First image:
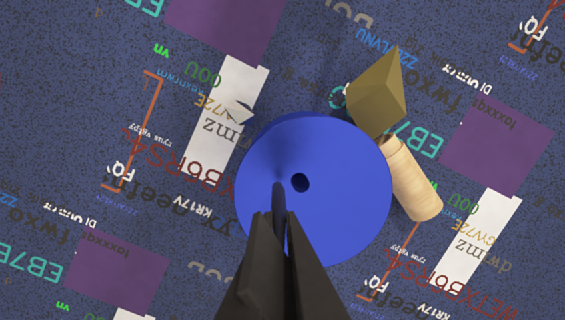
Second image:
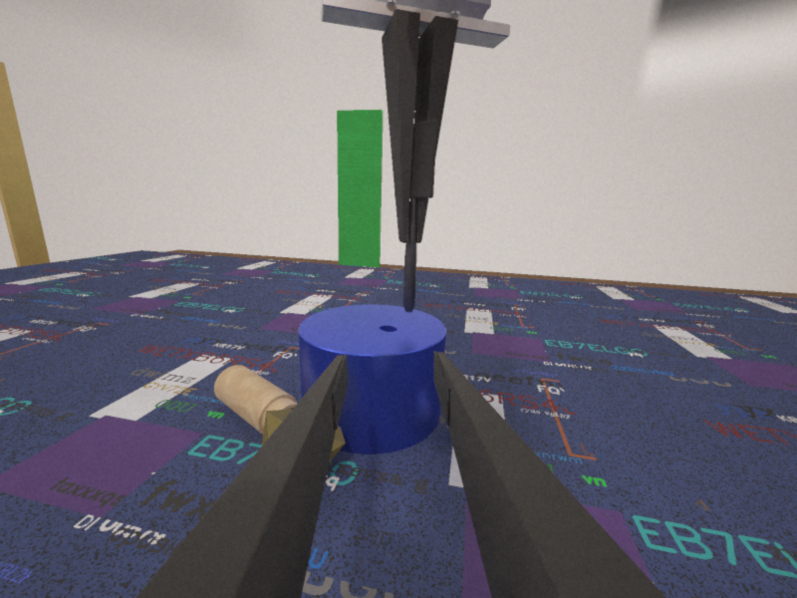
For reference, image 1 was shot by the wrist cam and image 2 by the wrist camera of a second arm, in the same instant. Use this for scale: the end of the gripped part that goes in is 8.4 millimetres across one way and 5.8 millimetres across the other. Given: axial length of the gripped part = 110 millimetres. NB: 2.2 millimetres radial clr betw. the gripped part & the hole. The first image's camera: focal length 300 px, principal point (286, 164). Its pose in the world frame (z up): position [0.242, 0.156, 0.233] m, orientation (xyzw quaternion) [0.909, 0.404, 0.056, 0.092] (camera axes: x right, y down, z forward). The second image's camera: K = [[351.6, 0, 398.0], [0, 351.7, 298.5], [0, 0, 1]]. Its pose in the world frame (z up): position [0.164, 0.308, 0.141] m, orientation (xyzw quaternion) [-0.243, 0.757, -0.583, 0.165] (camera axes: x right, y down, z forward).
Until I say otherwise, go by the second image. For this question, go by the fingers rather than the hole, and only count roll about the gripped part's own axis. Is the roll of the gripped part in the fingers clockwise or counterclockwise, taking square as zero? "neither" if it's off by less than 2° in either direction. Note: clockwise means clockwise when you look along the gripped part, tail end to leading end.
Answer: Counterclockwise

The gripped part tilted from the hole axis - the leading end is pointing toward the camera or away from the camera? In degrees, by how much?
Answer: 0°

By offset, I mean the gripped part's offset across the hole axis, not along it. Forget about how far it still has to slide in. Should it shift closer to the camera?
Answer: Yes

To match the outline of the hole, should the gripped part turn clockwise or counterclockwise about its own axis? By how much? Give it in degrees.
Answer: 0°
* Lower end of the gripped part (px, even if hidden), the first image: (278, 186)
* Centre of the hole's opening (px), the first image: (300, 182)
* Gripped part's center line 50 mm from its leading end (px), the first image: (279, 223)
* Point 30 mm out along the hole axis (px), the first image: (304, 199)
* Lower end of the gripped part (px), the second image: (408, 311)
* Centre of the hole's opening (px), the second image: (388, 328)
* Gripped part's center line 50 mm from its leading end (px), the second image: (411, 232)
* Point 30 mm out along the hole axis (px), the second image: (389, 283)
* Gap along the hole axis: 11.2 mm
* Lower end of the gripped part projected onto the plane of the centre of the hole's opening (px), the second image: (407, 328)
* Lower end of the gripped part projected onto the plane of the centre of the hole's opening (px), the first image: (278, 181)
